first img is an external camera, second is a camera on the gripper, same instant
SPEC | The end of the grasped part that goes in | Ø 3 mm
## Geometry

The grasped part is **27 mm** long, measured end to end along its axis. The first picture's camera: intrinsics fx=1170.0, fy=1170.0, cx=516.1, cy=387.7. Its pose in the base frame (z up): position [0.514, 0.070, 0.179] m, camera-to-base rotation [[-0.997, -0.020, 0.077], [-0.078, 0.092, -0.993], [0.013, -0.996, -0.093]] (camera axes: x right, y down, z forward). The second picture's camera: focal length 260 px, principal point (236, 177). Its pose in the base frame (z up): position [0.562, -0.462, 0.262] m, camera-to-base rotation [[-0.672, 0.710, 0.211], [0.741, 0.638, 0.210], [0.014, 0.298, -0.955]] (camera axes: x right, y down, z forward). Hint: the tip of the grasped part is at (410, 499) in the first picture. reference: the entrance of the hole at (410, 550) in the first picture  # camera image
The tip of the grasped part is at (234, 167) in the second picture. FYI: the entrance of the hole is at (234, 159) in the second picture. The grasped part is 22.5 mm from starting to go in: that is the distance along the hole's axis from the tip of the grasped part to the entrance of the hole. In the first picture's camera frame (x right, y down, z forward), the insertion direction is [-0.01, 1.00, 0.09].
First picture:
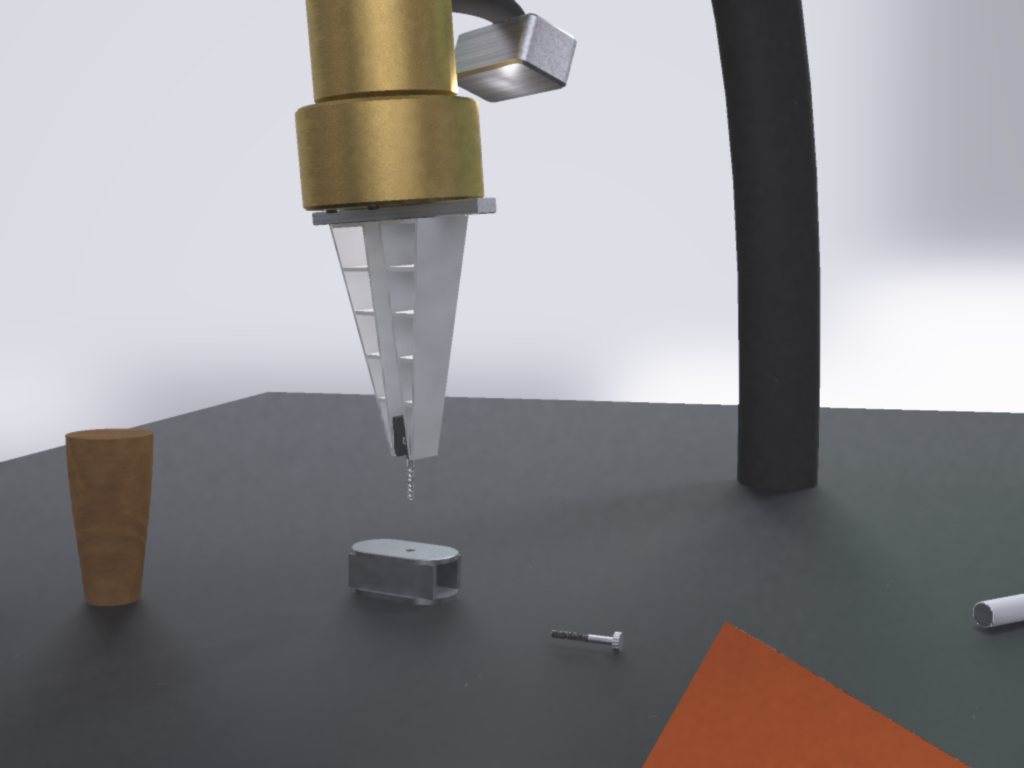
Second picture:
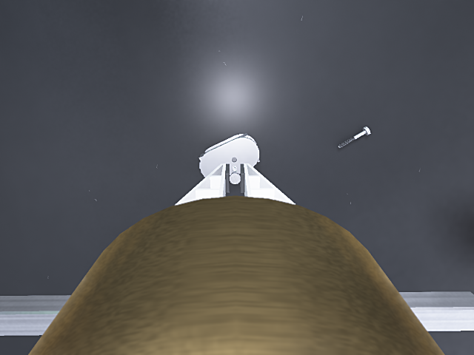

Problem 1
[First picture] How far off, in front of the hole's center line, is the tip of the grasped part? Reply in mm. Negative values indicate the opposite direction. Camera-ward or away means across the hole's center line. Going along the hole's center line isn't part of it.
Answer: 0.2

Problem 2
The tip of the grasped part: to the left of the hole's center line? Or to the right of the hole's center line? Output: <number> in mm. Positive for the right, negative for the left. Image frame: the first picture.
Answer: -0.2

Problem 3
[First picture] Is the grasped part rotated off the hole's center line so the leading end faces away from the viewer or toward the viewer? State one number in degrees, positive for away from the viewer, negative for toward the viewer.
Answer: 0
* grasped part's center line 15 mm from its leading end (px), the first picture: (410, 465)
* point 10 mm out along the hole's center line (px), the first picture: (410, 527)
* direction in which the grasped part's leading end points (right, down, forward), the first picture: [-0.02, 0.99, 0.10]
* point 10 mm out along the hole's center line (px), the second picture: (234, 162)
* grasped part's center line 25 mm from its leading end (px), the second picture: (234, 177)
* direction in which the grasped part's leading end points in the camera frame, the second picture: [-0.02, -0.30, 0.95]
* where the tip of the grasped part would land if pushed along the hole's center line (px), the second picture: (234, 160)
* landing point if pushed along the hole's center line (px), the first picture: (410, 550)

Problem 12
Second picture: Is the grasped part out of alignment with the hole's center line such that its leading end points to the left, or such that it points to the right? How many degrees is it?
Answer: left, 1 degree
